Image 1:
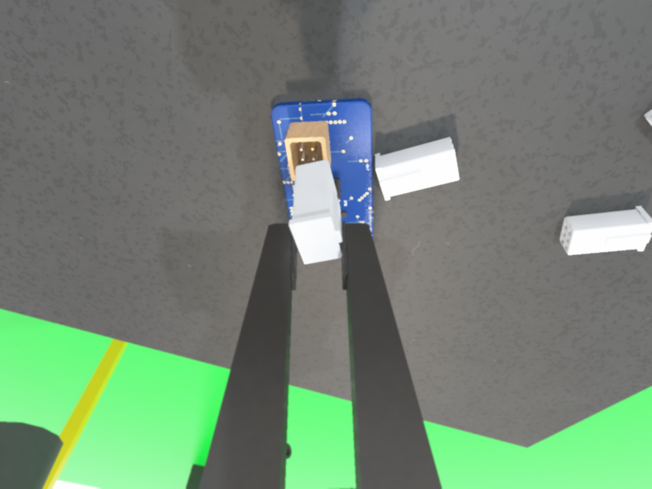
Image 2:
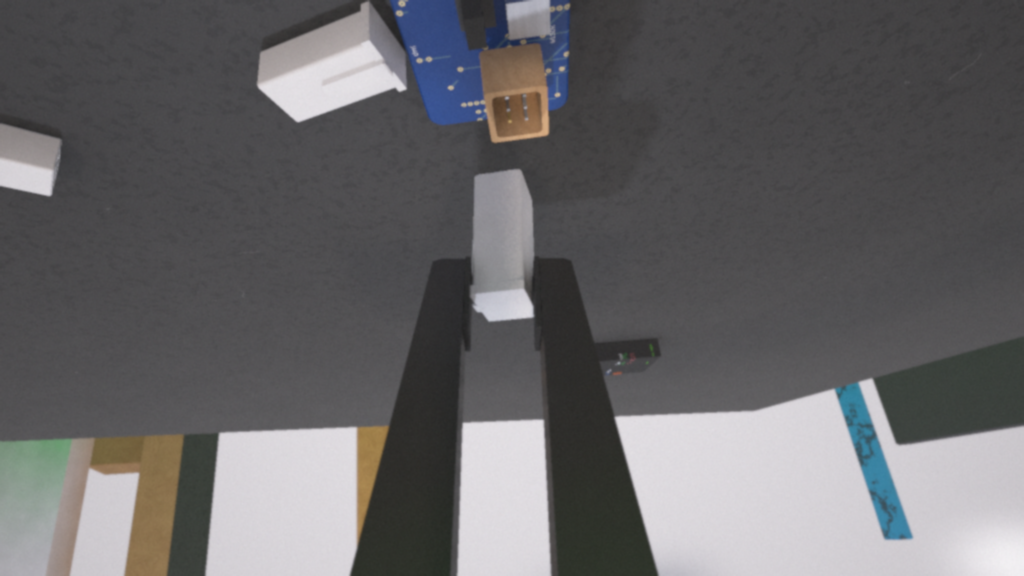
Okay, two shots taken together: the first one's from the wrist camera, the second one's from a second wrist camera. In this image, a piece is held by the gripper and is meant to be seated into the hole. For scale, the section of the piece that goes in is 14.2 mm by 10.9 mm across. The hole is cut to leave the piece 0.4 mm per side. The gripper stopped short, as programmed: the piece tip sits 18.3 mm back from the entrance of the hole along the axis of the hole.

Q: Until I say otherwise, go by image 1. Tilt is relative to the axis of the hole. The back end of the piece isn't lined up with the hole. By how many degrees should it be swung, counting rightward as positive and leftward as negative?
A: -5.5°
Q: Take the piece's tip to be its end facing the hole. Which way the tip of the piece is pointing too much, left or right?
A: It points too much to the left.
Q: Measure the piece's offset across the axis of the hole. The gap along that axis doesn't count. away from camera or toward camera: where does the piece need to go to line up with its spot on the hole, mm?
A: away from camera, 4 mm
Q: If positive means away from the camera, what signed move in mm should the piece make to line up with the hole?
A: +4 mm
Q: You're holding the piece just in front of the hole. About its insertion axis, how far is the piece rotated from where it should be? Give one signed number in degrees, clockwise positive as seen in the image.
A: -8.4°
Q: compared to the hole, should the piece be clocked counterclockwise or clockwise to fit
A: clockwise
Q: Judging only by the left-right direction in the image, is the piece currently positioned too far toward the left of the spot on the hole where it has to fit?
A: No
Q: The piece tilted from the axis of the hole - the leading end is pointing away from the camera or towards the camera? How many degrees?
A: Towards, 0.6°
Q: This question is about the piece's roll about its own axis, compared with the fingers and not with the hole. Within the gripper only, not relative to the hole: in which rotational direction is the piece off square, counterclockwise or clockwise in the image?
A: Counterclockwise
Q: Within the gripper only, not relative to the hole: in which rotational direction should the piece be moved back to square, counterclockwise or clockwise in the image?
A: Clockwise
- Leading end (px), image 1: (316, 180)
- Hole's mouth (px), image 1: (307, 159)
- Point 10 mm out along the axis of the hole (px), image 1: (304, 174)
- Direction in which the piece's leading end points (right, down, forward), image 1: [-0.02, -0.69, 0.72]
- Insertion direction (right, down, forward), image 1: [0.07, -0.67, 0.74]
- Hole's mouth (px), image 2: (518, 115)
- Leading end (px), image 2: (504, 188)
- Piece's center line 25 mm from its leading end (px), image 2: (505, 285)
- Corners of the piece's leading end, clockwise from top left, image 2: (473, 174), (520, 167), (532, 201), (489, 207)
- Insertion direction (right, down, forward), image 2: [-0.10, -0.92, 0.38]
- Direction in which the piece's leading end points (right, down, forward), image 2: [-0.01, -0.91, 0.41]
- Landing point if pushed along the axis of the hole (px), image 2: (496, 126)
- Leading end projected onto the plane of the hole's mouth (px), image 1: (321, 152)
